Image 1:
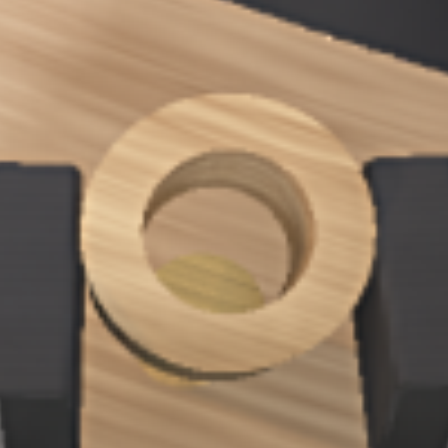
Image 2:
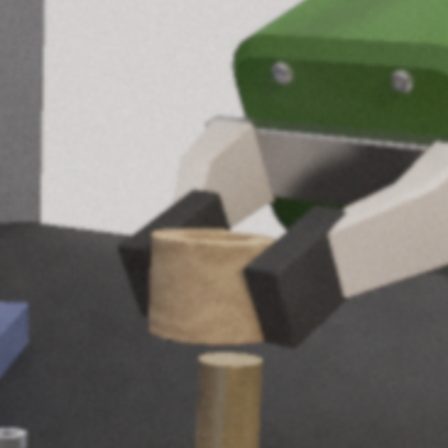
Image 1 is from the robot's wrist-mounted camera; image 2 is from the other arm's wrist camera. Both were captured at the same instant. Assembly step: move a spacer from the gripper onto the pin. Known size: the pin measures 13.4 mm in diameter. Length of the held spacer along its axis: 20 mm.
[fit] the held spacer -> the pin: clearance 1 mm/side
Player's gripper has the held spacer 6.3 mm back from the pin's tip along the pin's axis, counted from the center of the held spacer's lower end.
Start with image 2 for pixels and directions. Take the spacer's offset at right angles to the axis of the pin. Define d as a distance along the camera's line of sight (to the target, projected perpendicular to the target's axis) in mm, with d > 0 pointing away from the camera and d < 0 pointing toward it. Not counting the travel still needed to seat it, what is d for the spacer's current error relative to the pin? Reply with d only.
-3
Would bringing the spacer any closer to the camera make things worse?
Yes
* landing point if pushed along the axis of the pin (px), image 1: (209, 266)
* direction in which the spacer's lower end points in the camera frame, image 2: [-0.06, 0.99, 0.16]
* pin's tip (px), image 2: (230, 359)
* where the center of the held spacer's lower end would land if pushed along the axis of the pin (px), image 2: (210, 361)
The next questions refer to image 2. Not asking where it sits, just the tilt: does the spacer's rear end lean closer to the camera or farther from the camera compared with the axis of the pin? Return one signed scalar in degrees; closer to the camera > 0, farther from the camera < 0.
0
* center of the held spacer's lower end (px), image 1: (213, 258)
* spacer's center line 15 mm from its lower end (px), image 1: (224, 239)
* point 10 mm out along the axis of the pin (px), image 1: (207, 305)
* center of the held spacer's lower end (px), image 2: (212, 332)
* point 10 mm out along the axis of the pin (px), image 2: (232, 313)
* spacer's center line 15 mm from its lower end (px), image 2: (214, 262)
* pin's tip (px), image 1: (201, 313)
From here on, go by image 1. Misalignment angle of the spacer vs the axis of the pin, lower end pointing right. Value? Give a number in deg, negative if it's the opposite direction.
0
